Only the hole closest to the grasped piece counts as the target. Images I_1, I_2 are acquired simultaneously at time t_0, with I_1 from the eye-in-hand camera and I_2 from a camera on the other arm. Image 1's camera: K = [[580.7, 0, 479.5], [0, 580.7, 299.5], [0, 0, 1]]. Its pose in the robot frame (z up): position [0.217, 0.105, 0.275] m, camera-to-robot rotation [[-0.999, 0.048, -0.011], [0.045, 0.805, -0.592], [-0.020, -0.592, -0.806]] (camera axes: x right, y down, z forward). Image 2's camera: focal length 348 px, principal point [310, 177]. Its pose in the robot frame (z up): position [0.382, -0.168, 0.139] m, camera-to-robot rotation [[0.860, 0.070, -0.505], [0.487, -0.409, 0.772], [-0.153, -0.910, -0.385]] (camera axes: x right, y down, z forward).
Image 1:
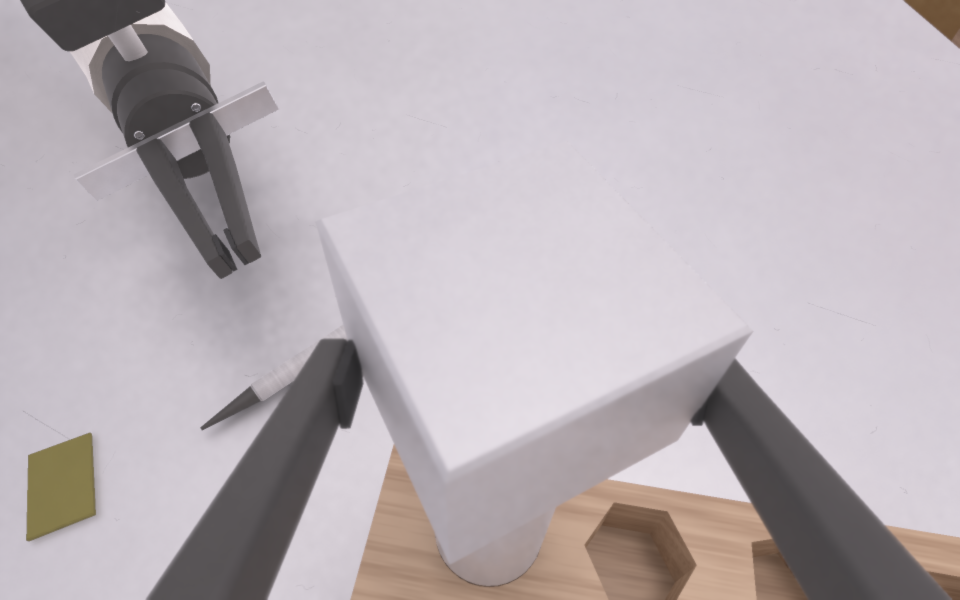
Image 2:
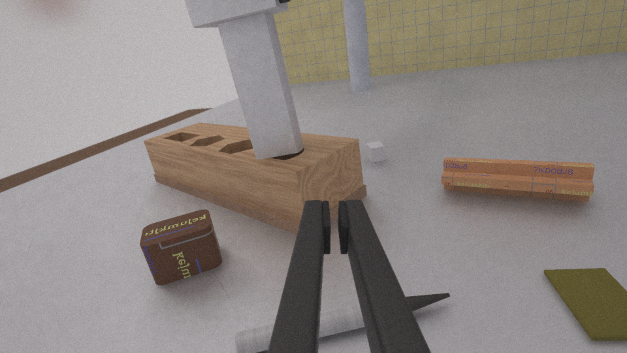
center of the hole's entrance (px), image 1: [488, 527]
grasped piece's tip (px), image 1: [488, 526]
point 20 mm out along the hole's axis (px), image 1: [488, 511]
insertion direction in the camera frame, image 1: [0.02, 0.59, 0.81]
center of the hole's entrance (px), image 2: [280, 152]
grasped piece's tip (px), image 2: [279, 151]
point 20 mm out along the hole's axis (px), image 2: [275, 129]
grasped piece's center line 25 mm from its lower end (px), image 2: [272, 121]
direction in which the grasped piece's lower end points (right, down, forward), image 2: [0.21, 0.90, 0.38]
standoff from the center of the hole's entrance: 1.3 mm
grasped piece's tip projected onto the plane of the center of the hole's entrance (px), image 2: [280, 152]
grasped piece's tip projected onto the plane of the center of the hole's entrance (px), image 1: [488, 527]
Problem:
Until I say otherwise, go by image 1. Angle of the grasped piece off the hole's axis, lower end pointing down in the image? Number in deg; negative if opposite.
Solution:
2
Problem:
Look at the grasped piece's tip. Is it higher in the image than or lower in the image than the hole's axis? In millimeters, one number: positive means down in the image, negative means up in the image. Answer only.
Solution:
0.1
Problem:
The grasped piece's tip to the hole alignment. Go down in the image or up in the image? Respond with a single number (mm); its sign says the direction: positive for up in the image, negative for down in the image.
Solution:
0.1
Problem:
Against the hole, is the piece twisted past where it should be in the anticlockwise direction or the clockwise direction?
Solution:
anticlockwise
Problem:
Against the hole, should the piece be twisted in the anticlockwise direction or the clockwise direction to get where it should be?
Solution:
clockwise
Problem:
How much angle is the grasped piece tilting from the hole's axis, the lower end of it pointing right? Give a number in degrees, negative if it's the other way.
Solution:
-3
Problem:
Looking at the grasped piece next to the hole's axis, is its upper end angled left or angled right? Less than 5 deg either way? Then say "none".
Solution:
none
